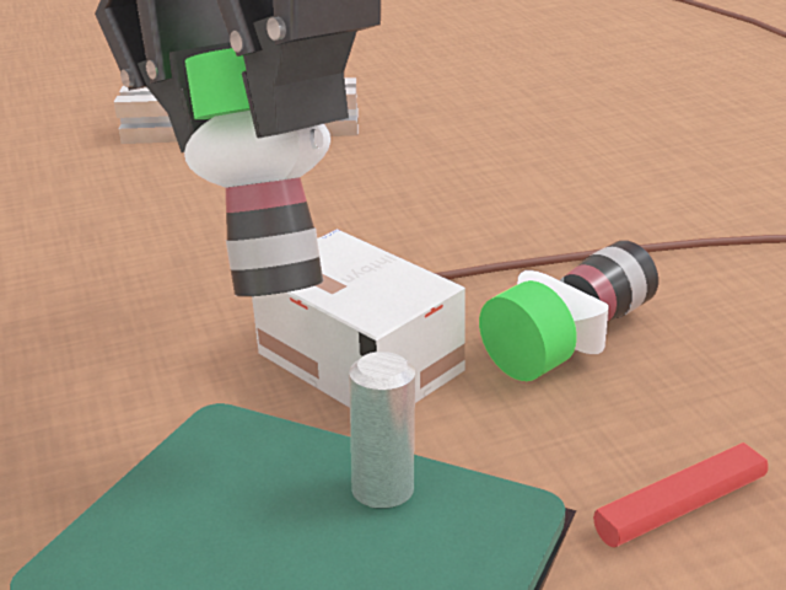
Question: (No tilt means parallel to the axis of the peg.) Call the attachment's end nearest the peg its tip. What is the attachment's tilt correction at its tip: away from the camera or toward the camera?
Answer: The tip needs 20° away from the camera.
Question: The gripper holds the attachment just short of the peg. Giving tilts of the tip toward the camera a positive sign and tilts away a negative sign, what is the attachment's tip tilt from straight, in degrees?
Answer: +20°
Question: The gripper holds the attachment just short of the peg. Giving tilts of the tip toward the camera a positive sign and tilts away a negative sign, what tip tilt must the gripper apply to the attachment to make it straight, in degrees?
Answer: -20°
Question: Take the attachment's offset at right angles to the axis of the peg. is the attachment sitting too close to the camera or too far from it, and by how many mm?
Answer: too far from the camera, 17.5 mm
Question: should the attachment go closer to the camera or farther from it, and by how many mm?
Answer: closer to the camera, 17.5 mm
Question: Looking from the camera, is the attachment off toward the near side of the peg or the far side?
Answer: Far side
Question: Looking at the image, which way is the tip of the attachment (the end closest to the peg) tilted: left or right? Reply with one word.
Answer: right
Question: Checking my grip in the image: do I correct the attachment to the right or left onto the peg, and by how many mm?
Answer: Right, 24.3 mm
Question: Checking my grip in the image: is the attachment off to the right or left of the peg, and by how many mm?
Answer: Left, 24.3 mm
